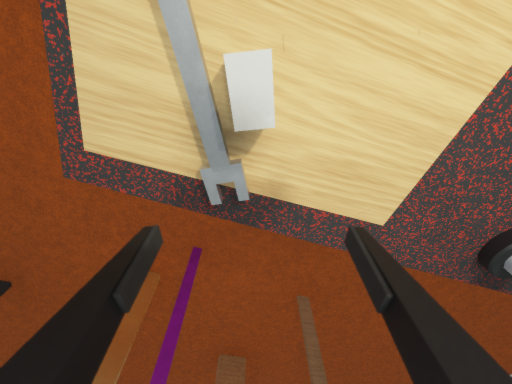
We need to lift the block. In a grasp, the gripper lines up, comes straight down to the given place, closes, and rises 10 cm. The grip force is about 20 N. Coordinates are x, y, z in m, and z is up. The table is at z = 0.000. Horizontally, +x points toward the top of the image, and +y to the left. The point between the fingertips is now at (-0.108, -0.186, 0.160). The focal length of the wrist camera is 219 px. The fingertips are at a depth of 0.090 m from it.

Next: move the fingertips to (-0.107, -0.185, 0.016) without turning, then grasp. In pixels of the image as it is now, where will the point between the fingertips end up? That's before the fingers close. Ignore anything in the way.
(253, 129)

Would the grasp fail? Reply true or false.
true

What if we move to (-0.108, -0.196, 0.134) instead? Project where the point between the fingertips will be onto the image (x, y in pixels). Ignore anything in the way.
(273, 198)

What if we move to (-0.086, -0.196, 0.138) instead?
(277, 161)
